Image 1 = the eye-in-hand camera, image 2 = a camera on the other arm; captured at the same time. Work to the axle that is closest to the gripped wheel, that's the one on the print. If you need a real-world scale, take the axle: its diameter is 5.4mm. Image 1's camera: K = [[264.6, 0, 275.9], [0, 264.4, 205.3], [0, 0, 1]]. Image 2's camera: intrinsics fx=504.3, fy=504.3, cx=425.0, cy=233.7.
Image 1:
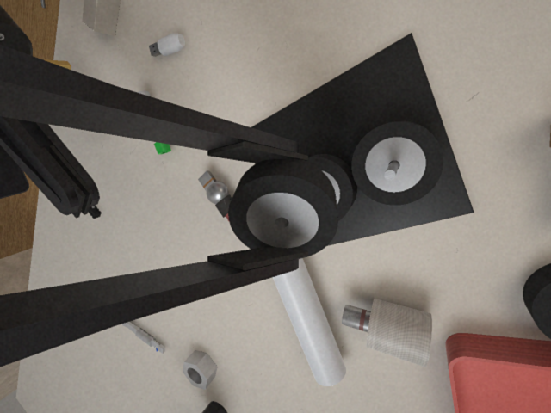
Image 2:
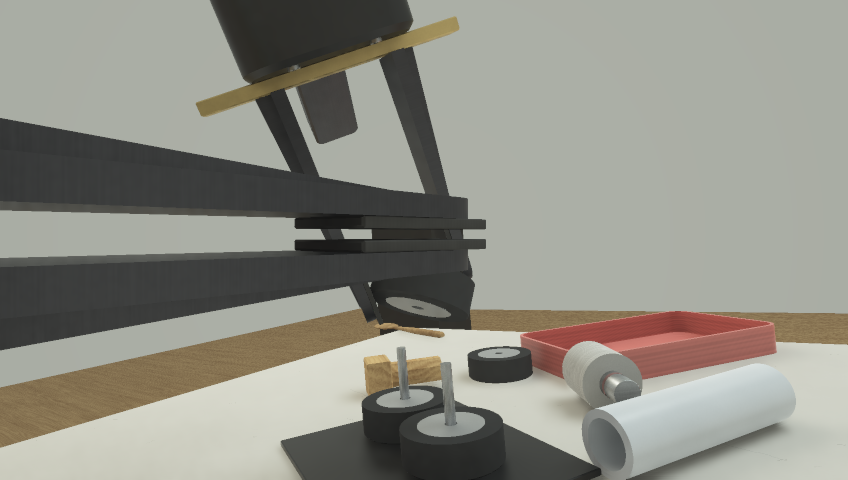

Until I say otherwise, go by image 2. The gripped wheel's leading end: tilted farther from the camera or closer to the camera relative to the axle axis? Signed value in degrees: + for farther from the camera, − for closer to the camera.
-20

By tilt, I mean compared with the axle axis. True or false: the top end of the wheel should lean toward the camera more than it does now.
True

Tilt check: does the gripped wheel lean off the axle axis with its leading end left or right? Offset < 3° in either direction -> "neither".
left

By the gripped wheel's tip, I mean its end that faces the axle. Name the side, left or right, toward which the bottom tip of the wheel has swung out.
left

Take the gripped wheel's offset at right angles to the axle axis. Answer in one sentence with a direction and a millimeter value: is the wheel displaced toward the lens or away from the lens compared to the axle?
It is displaced 2.0 mm away from the lens.

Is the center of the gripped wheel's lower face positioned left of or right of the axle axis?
left

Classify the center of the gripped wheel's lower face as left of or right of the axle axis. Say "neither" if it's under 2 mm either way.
left
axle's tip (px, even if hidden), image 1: (301, 205)
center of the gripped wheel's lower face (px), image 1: (285, 200)
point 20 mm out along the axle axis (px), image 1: (287, 215)
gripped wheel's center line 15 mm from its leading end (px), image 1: (282, 219)
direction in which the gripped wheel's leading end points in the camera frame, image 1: [0.12, -0.60, 0.79]
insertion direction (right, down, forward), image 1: [0.45, -0.30, 0.84]
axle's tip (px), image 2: (445, 363)
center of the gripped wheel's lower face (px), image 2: (417, 307)
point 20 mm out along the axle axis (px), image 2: (442, 322)
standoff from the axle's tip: 27.8 mm
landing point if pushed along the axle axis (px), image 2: (422, 364)
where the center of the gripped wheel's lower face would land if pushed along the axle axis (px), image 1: (305, 187)

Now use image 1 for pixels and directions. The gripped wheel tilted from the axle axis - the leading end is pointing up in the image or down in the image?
up

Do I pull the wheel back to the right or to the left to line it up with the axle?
left
